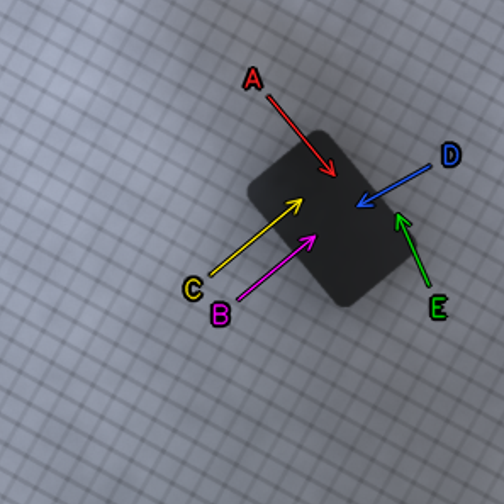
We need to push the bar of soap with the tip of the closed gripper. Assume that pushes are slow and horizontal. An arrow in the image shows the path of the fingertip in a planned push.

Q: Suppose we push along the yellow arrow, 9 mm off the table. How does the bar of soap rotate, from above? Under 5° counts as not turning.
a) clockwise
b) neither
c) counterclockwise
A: a

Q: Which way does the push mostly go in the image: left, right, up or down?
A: right

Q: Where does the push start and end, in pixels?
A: From [210, 274] to [301, 199]
